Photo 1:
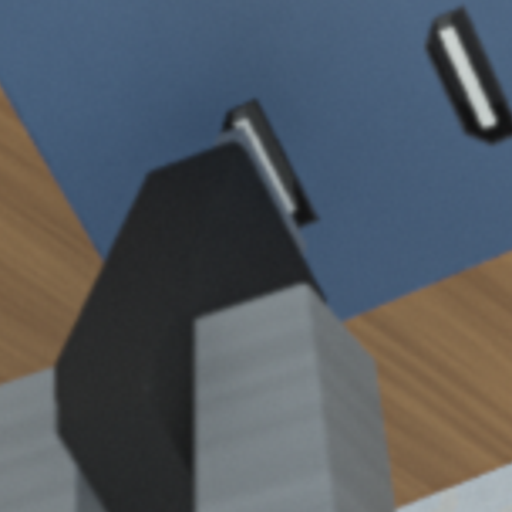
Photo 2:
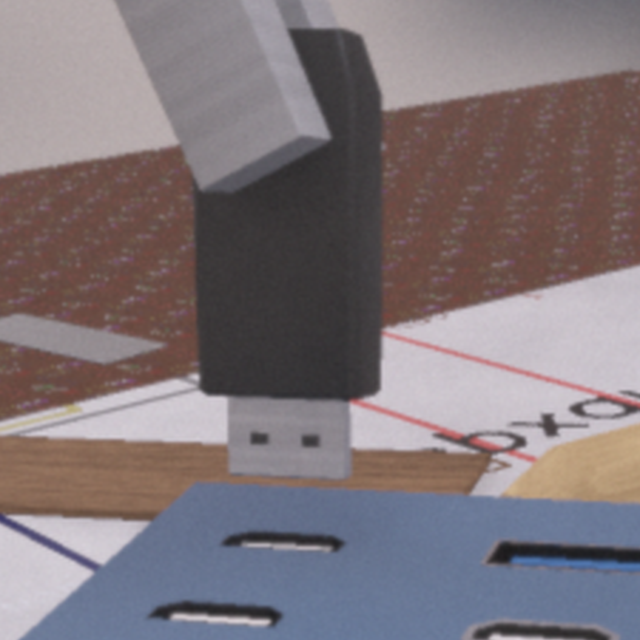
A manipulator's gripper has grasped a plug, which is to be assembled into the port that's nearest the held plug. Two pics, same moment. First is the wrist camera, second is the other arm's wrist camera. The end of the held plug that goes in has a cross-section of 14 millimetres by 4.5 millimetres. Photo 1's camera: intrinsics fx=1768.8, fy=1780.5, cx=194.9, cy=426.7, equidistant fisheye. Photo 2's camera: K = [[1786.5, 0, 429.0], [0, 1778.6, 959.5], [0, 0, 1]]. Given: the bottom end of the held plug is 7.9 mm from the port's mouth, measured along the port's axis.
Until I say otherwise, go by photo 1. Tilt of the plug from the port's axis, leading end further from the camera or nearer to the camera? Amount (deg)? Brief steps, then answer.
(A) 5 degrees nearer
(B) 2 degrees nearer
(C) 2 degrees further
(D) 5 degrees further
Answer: Leading end at (255, 192)
30 mm back along its center line: (190, 367)
If it were straight, that would be at (256, 344)
The difference has a component of 26.2 px further from the camera
At about 10.64 px/mm, that's 26.2 / 10.64 = 2.5 mm
Its tail end leans asin(2.5 / 30) = 5° that way, so its leading end points nearer to the camera
=> A

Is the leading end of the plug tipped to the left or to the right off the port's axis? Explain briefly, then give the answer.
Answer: Leading end at (255, 192)
30 mm back along its center line: (190, 367)
If it were straight, that would be at (256, 344)
The difference has a component of 66.4 px to the left
At about 12.15 px/mm, that's 66.4 / 12.15 = 5.5 mm
Its tail end leans asin(5.5 / 30) = 11° that way, so its leading end points to the right
=> Right

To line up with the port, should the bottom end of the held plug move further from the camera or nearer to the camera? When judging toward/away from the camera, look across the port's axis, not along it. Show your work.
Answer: Photo 1: leading end at (255, 192), port at (264, 170)
Photo 2: leading end at (292, 475), port at (285, 540)
Let g be the gap along the axis, d the offset away from photo 1's camera, and s the offset to the right in photo 1
s ≈ -0.9 mm
In photo 1 it looks 2.1 mm out along the axis: 0.4 g + 0.92 d + 0.01 s = 2.1
In photo 2 it looks 7.4 mm out along the axis: 0.94 g + 0.24 d - 0.24 s = 7.4
Solving: g = 7.9 mm, d = -1.2 mm
=> Further
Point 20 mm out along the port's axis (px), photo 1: (266, 259)
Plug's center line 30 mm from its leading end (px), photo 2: (288, 197)
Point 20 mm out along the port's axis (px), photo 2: (270, 371)
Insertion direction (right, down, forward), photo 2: [0.04, 0.83, 0.55]
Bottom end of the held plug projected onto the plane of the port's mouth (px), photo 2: (297, 540)
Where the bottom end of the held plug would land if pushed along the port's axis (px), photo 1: (255, 160)
